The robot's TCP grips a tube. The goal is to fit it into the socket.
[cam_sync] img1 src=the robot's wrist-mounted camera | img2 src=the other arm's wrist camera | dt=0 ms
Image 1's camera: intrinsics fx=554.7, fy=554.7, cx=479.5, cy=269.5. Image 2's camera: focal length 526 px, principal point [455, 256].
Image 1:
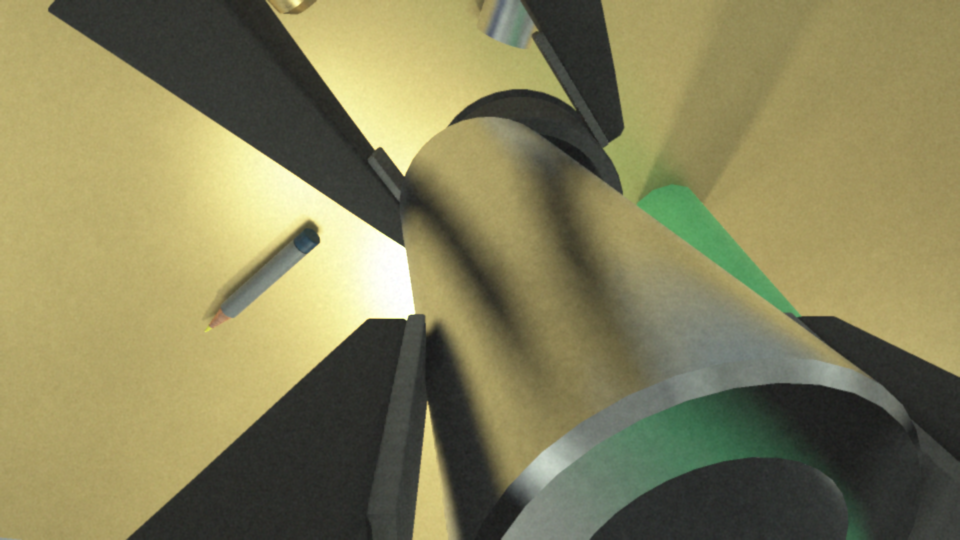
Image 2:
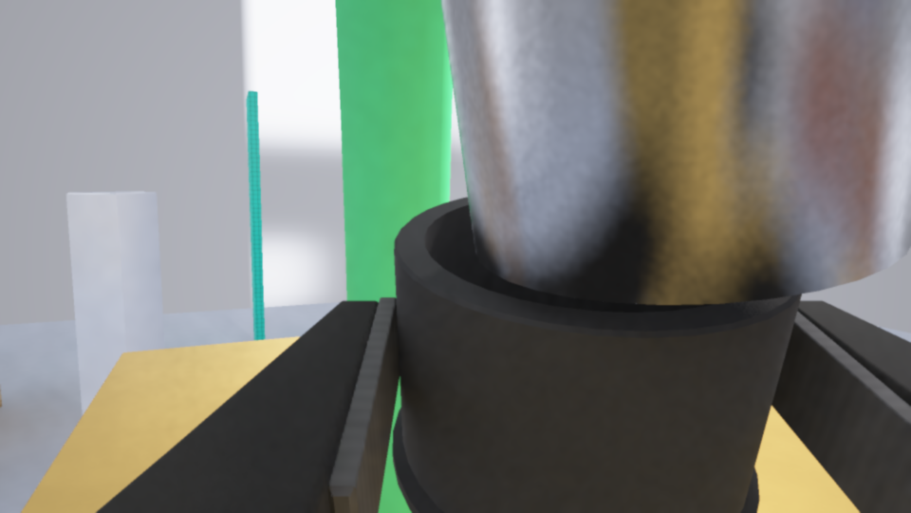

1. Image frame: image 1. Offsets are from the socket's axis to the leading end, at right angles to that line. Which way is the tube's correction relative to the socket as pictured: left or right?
Right
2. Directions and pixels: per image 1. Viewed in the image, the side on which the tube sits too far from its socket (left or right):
Left
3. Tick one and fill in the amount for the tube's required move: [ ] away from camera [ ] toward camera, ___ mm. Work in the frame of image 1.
Away from camera, 6.5 mm
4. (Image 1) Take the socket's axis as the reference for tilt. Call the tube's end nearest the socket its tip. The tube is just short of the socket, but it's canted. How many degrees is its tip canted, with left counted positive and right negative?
+9.2°
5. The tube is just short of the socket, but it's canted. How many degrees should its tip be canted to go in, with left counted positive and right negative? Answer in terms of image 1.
-9.2°
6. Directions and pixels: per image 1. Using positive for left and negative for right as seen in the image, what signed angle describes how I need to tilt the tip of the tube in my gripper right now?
-9.2°
